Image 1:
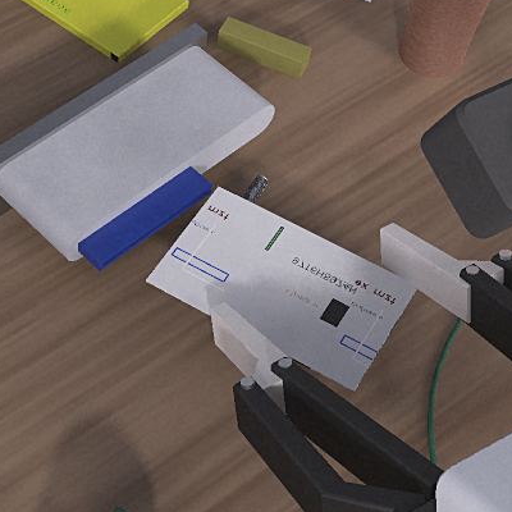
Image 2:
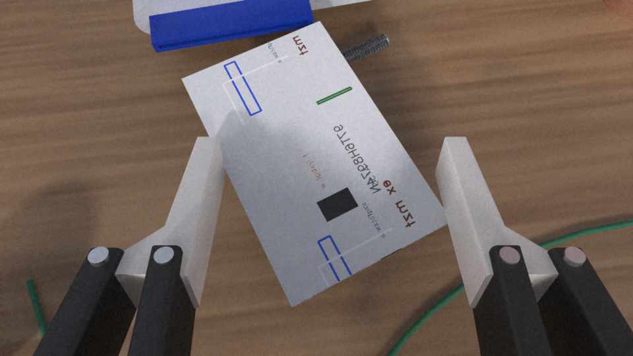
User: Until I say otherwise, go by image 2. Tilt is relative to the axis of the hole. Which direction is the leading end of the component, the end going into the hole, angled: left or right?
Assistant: left
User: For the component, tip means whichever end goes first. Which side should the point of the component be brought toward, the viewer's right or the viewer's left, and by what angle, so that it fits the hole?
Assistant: The viewer's right, 16°
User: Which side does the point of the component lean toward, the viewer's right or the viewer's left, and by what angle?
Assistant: The viewer's left, 16°
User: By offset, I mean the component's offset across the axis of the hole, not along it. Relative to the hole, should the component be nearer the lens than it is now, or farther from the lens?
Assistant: Farther
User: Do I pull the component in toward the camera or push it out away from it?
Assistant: Push it out away from the camera, 0.9 mm.
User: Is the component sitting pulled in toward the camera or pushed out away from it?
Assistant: Pulled in toward the camera, 0.9 mm.
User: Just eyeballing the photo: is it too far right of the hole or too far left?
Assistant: It's too far right.
